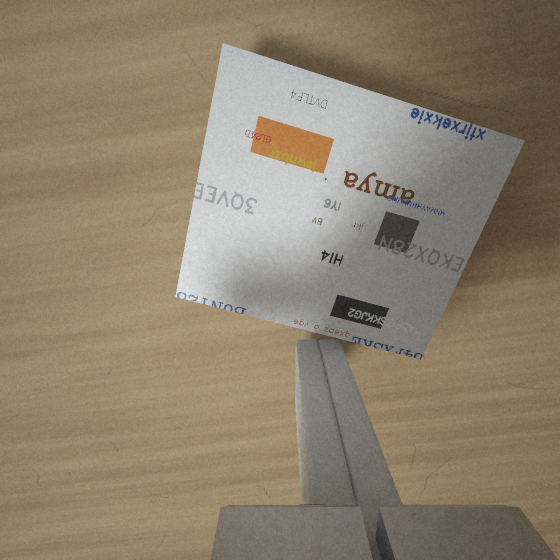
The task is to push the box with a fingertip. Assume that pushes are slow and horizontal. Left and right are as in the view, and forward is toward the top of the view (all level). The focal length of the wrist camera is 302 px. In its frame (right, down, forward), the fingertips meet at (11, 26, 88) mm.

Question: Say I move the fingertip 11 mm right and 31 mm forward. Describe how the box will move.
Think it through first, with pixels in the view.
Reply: The push goes from (316, 370) to (363, 266).
In the view, it goes mostly up.
The center of mass is at (329, 220).
The push's line passes right of the center of mass.
Pushing up, right of the center of mass, turns it counterclockwise.
Answer: It slides, and turns counterclockwise by about 25° (seen from above).

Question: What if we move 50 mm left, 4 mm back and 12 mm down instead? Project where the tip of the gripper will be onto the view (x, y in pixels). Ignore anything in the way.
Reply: (160, 358)
